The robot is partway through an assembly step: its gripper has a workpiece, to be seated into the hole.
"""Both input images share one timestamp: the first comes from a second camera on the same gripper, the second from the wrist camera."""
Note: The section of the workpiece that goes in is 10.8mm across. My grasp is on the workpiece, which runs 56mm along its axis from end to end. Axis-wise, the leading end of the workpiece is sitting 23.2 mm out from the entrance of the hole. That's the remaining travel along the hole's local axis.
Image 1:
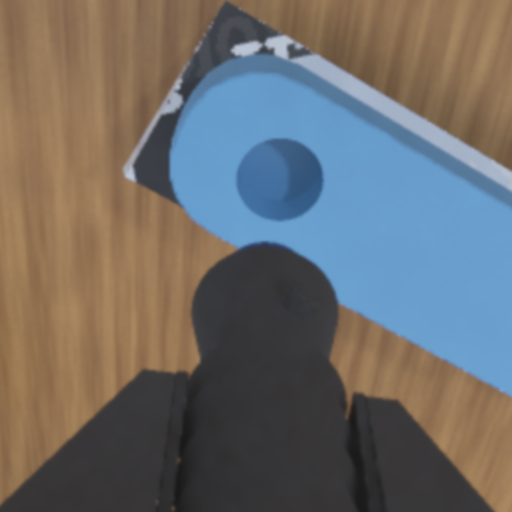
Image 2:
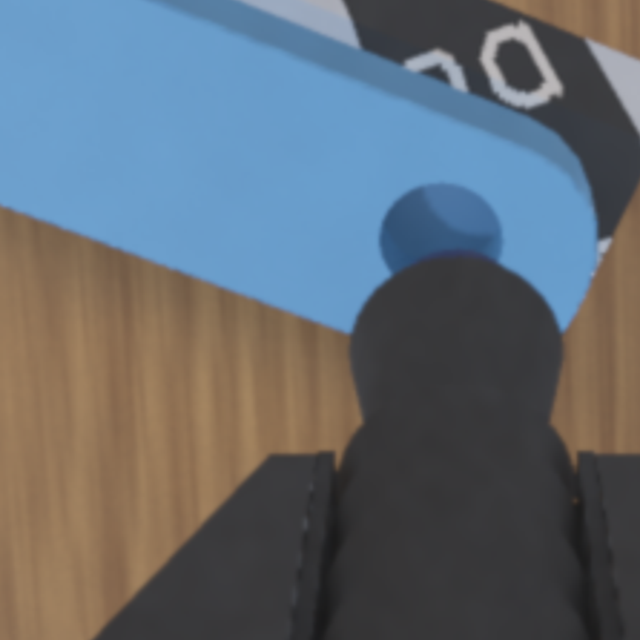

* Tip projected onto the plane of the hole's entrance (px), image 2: x=456, y=199
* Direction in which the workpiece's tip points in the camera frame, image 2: [0.00, -0.46, 0.89]
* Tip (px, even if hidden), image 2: x=456, y=310
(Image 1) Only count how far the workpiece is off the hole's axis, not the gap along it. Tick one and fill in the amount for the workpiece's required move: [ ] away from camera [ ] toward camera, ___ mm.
Toward camera, 3.7 mm
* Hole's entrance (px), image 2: x=441, y=241
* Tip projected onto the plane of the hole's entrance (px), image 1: x=264, y=207
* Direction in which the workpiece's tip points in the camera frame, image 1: [0.00, -0.46, 0.89]
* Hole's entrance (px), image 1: x=279, y=180
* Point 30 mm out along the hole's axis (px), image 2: x=437, y=397
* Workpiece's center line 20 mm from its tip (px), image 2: x=456, y=439
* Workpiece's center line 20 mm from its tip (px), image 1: x=265, y=372
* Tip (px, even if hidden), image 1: x=265, y=283
